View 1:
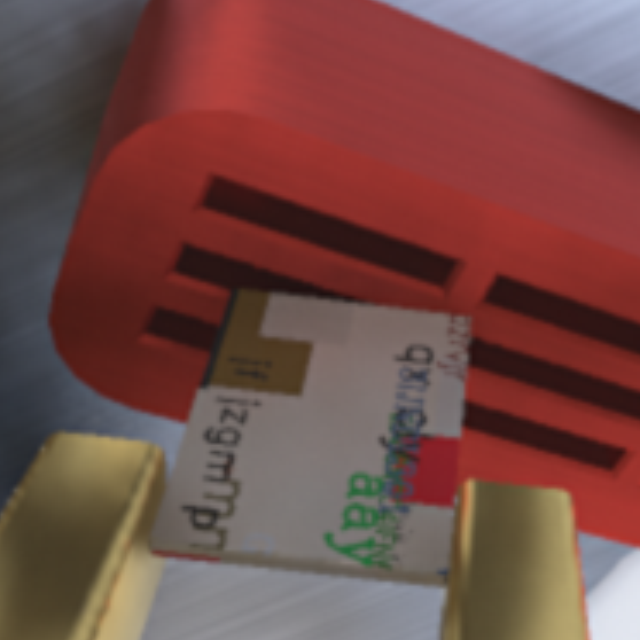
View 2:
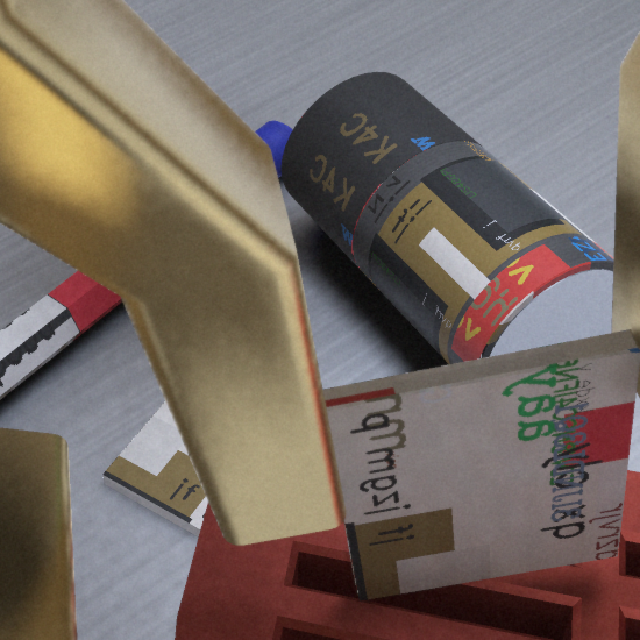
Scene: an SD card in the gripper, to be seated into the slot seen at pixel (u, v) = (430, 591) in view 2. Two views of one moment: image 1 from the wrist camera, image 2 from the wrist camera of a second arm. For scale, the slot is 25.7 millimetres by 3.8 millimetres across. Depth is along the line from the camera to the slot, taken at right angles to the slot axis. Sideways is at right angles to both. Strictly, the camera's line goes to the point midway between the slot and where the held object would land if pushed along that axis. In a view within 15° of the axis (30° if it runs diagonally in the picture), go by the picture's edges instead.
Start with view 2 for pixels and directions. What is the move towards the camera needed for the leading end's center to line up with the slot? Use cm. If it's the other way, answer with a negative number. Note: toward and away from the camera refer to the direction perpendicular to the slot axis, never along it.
0.26

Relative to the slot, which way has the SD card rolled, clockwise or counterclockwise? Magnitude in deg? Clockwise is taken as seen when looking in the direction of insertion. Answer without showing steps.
counterclockwise, 20°

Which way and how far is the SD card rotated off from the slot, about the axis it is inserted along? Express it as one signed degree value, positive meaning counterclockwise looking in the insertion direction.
+20°

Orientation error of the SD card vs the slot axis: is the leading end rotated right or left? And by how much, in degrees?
right, 6°

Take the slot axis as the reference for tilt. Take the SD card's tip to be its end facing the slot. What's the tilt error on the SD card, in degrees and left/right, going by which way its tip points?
6° right

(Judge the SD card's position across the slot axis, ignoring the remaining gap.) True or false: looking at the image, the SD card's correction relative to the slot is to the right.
False

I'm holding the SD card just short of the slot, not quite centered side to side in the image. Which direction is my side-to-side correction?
Leftward.

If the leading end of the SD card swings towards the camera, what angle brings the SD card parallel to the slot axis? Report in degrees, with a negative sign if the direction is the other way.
6

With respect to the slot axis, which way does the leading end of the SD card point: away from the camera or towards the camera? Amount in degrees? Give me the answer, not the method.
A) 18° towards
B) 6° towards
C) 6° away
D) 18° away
C
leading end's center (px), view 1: (351, 309)
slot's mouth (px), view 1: (301, 301)
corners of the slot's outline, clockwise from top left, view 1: (184, 247), (423, 324), (408, 351), (171, 276)
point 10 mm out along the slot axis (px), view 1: (299, 365)
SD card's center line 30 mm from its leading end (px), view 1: (302, 545)
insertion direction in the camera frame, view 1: [-0.11, -0.59, 0.80]
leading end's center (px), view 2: (483, 569)
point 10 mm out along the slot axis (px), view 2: (439, 532)
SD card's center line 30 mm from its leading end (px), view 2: (476, 384)
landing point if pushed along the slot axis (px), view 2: (481, 580)
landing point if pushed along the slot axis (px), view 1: (351, 298)
